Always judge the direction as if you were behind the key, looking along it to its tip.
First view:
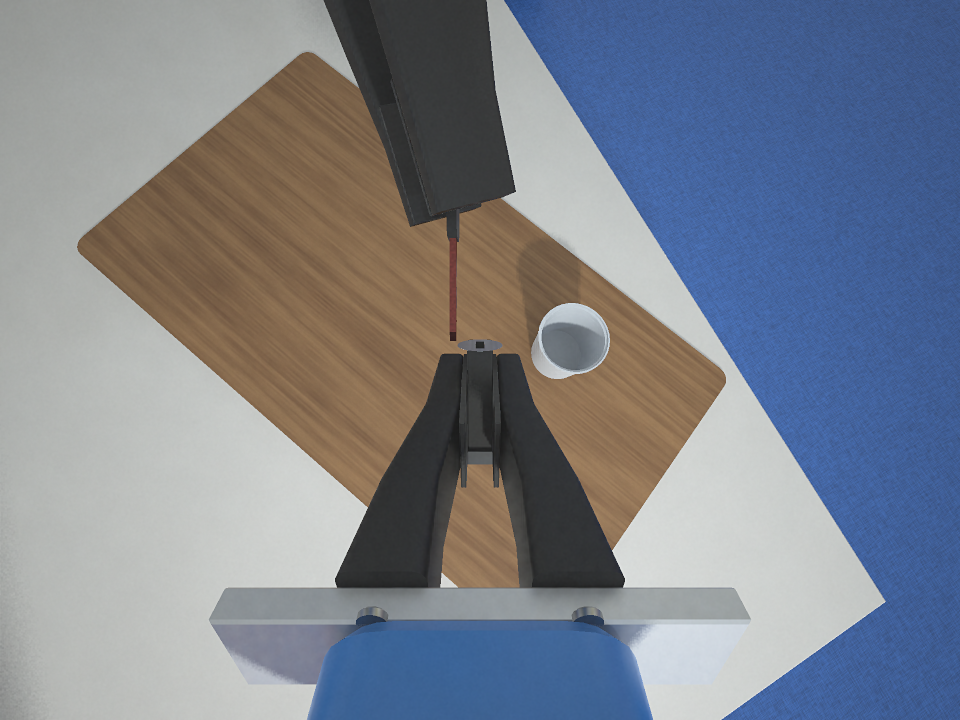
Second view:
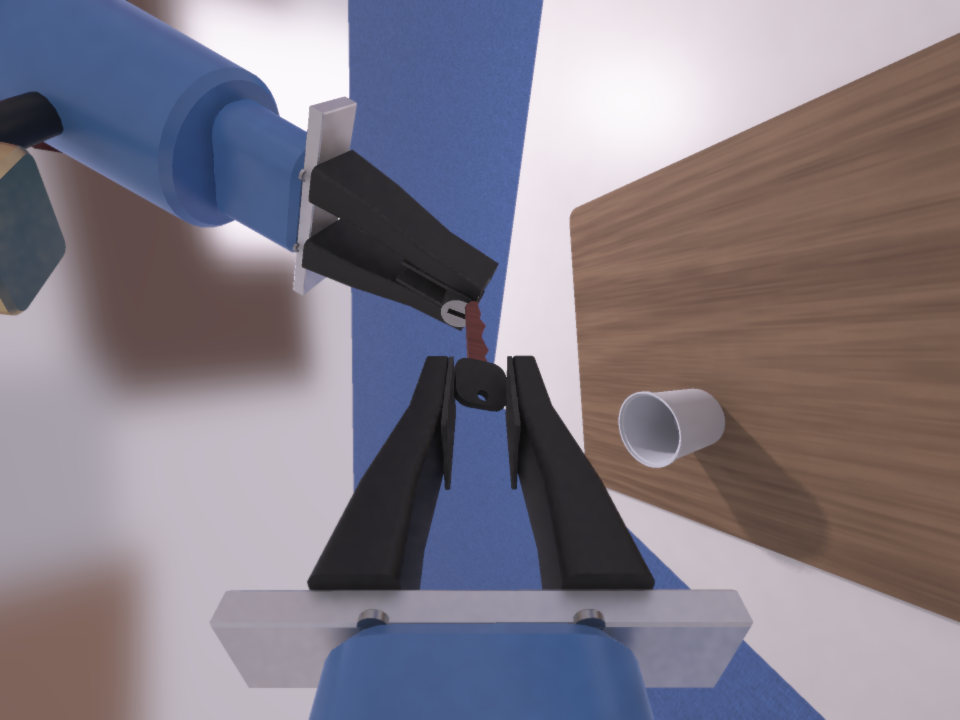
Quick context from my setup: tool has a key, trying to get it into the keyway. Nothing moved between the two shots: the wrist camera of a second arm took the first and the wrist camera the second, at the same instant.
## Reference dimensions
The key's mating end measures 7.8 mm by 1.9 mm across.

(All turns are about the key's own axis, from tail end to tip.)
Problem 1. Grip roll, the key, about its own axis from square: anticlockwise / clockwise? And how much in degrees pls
Clockwise, 22 degrees
